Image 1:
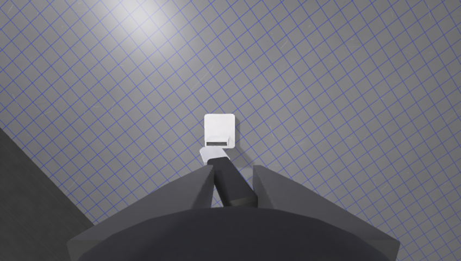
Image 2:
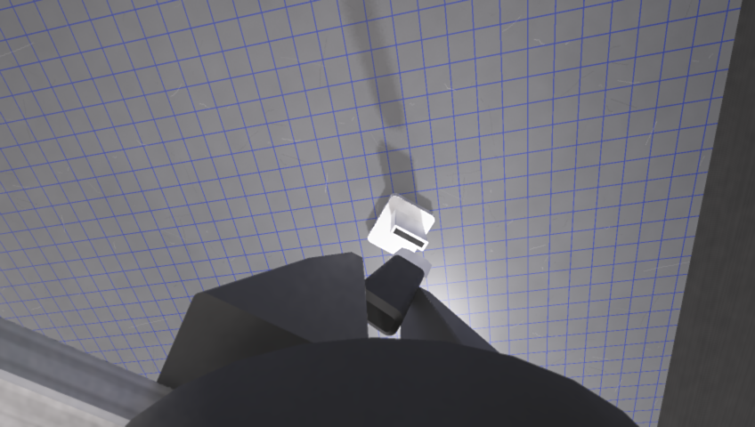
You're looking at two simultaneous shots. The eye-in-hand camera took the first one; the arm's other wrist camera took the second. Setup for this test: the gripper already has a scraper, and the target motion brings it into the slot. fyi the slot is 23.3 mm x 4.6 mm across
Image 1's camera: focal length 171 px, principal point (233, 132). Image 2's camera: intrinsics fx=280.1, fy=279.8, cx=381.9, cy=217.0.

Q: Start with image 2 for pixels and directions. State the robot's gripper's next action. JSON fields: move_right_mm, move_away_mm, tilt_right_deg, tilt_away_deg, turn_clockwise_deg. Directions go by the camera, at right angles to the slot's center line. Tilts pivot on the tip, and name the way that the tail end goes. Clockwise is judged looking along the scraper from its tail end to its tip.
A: {"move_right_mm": -4.2, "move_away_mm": -4.2, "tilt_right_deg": 10, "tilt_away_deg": 17, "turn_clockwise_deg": 2}
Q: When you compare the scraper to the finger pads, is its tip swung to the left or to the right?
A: Right
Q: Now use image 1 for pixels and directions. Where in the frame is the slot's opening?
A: (216, 143)
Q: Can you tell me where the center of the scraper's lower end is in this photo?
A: (209, 146)
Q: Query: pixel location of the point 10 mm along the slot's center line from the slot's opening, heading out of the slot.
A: (215, 145)
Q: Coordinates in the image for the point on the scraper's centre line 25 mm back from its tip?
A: (214, 156)
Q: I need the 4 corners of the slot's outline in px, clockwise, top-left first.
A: (206, 141), (227, 141), (227, 146), (206, 146)
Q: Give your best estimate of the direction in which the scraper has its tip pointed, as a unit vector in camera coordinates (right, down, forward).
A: [-0.32, -0.25, 0.92]
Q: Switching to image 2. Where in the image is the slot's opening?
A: (409, 238)
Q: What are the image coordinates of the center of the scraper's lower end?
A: (417, 255)
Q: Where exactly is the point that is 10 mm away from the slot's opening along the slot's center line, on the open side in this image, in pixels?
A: (409, 243)
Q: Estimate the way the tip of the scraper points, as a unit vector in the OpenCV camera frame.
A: [0.26, -0.05, 0.96]
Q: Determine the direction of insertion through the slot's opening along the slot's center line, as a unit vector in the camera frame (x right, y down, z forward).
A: [0.05, -0.32, 0.95]
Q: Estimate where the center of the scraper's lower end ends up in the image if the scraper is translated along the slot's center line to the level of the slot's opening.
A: (415, 242)
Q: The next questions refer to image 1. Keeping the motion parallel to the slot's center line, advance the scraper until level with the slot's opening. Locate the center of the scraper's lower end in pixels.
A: (211, 143)
